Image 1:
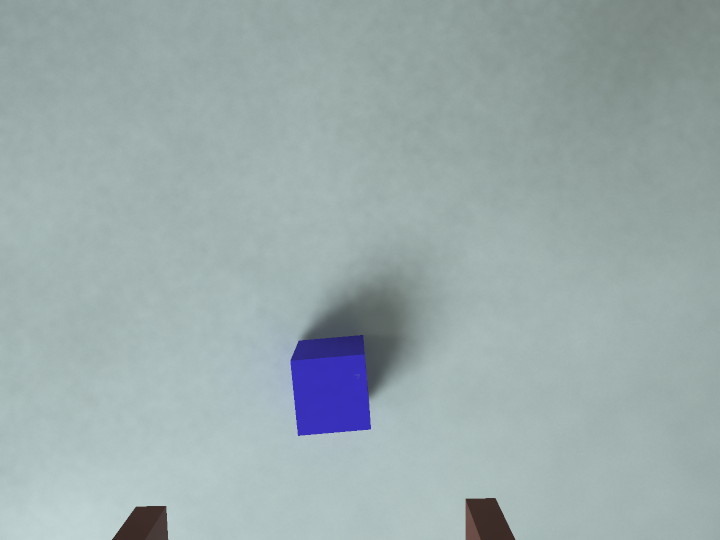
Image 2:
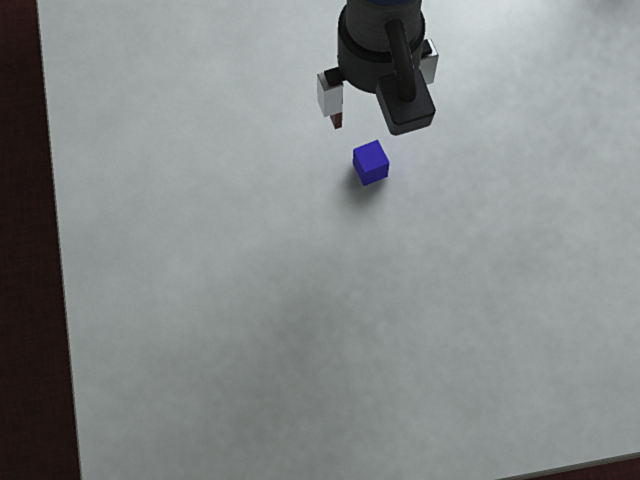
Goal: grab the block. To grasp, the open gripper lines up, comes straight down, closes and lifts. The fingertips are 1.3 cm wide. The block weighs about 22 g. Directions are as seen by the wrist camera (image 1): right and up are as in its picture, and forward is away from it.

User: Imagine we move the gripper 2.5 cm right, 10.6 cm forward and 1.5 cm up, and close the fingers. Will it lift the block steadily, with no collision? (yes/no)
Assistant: no
